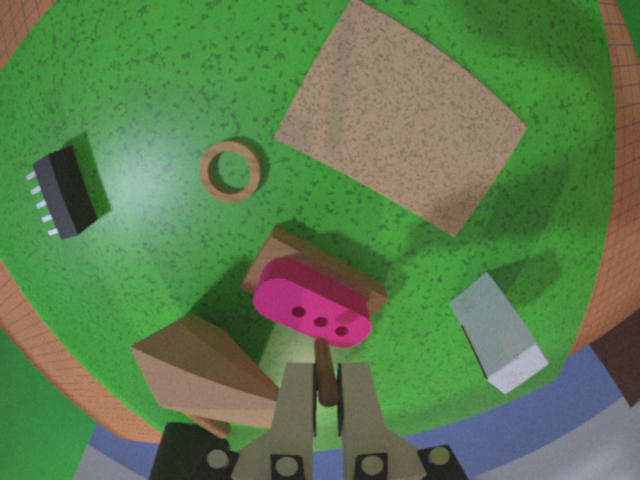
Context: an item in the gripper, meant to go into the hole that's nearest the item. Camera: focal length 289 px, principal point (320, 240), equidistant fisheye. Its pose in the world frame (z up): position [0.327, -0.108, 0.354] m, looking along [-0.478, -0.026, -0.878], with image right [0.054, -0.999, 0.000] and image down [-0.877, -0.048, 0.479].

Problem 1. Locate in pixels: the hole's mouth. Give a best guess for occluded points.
(321, 322)
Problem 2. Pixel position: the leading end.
(321, 344)
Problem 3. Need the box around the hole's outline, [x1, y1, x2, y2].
[313, 316, 328, 327]
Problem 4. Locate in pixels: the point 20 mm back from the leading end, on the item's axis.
(324, 368)
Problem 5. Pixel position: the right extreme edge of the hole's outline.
(328, 322)
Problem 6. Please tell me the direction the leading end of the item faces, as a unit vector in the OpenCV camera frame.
[-0.05, -0.05, 1.00]
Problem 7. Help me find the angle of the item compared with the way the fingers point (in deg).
26
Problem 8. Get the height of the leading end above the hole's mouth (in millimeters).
10.4
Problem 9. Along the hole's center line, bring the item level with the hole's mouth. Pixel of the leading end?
(321, 324)
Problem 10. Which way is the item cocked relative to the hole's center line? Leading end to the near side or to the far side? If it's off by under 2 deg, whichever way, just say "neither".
Far side
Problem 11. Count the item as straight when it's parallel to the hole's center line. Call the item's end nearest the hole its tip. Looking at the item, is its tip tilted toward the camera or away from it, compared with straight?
away
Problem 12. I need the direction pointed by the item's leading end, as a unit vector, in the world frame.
[-0.44, 0.03, -0.90]
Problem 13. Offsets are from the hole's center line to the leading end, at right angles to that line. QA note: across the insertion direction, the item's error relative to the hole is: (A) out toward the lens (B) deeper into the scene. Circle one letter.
B
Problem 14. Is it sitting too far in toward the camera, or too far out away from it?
Too far out away from it
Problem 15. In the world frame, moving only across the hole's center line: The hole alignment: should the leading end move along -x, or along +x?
+x
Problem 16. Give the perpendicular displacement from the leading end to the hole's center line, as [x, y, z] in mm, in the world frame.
[1.5, 0.2, 0.0]
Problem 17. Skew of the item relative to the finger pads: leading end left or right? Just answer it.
Left
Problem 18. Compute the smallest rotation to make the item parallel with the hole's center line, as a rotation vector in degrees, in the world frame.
[-1, -26, 0]
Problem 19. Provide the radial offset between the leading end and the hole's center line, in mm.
1.5
